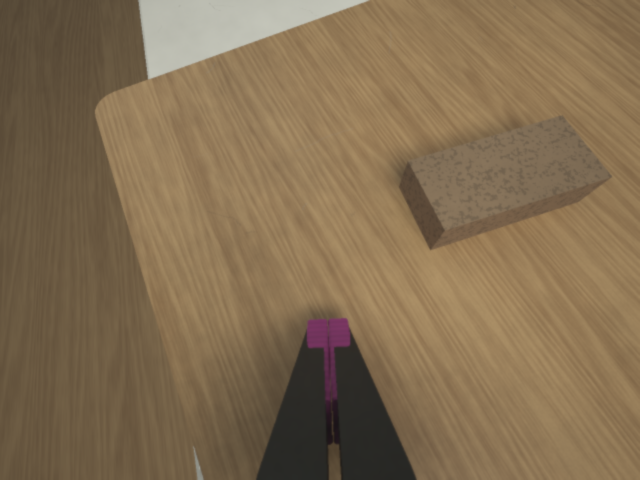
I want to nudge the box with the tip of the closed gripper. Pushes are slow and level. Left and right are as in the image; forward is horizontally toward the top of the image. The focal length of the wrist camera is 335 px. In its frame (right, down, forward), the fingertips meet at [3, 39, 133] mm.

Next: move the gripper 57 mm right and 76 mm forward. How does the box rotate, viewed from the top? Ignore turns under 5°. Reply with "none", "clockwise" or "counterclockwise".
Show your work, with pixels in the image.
The push goes from [328, 338] to [446, 174].
In the image, it goes mostly up.
The center of mass is at [496, 182]. Projected to the push's height, it's at [493, 186].
The push's line passes left of the center of mass.
Pushing up, left of the center of mass, turns it clockwise.
Answer: clockwise
